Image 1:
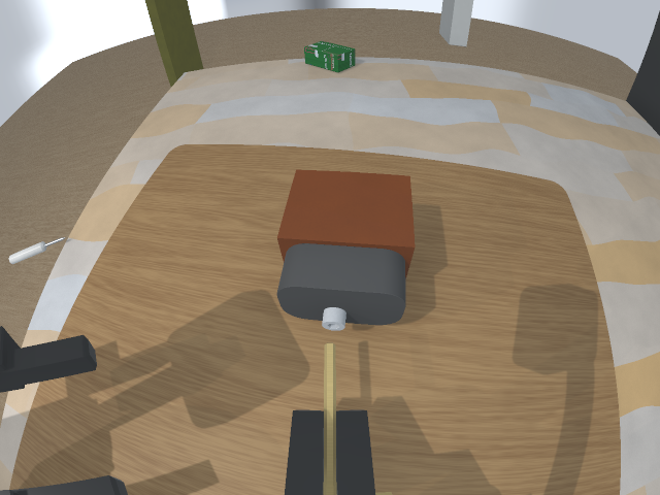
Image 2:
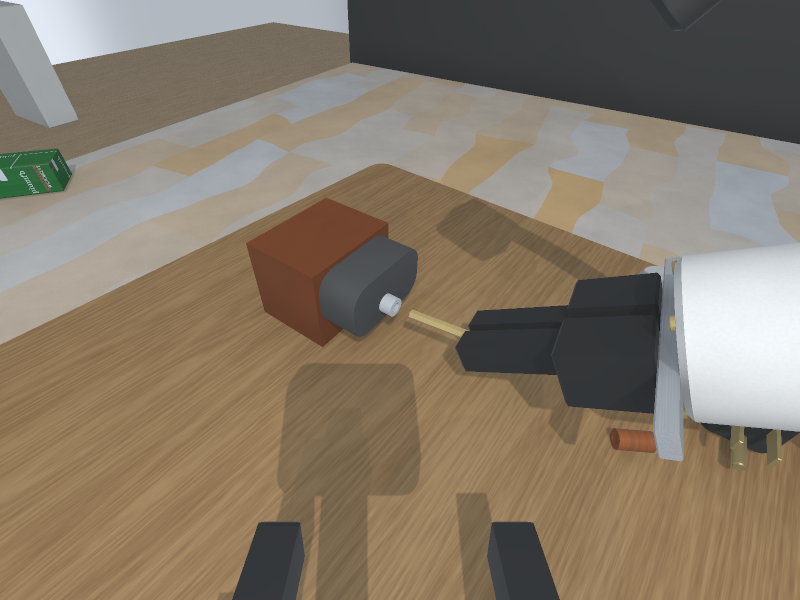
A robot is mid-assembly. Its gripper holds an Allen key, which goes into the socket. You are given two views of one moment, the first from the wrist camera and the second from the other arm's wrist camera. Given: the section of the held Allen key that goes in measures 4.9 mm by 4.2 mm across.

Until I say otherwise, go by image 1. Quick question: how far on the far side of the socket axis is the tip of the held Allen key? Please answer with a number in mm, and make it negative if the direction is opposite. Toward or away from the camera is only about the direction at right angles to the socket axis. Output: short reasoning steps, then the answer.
Image 1: tip at (330, 344), socket at (333, 326)
Image 2: tip at (410, 313), socket at (395, 307)
Let g be the gap along the axis, d the offset away from image 1's camera, and s the offset to the right in image 1
s ≈ -0.5 mm
In image 1 it looks 7.9 mm out along the axis: 0.92 g + 0.39 d = 7.9
In image 2 it looks -0.6 mm across the axis (down is positive): 0.71 d - 0.7 s = -0.6
Solving: g = 9.2 mm, d = -1.3 mm
So: -1.3
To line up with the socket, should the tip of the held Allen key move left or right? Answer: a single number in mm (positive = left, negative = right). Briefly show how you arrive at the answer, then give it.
Tip at (330, 344), socket at (333, 326)
Gap along the axis ≈ 9.2 mm
Pushed straight in, it lands at (332, 324)
Its miss has a component of 1.1 px left
Scale that way ≈ 2.28 px/mm
Offset = 1.1 / 2.28 = 0.5 mm
So: -0.5
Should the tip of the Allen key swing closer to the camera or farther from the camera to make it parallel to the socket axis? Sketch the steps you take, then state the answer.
If it were straight, the Allen key would be seen about 70° from end-on
It's seen about 69° from end-on
Its rear end leans 70 - 69 = 1° closer to the camera, so its tip points farther from the camera
So: Closer
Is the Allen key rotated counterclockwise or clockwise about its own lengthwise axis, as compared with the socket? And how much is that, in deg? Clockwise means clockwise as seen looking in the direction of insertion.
Can't tell exactly from this view: probably between 25 degrees clockwise and 8 degrees counterclockwise. I'd look again from closer, or from another side.
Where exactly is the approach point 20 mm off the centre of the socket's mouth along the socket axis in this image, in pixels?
(328, 369)
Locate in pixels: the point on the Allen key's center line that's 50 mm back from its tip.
(330, 463)
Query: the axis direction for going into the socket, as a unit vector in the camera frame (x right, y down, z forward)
[0.11, -0.80, 0.59]
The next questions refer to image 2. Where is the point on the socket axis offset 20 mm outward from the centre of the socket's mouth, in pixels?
(428, 324)
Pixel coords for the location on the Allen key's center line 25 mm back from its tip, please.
(456, 331)
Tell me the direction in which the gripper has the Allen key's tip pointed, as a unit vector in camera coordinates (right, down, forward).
[-0.88, -0.33, 0.35]
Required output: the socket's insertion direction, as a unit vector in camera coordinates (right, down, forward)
[-0.81, -0.41, 0.41]
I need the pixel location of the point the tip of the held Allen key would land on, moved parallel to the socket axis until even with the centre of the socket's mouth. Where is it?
(395, 306)
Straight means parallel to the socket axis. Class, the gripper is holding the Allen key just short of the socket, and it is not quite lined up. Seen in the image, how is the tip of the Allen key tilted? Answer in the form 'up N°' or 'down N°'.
down 6°
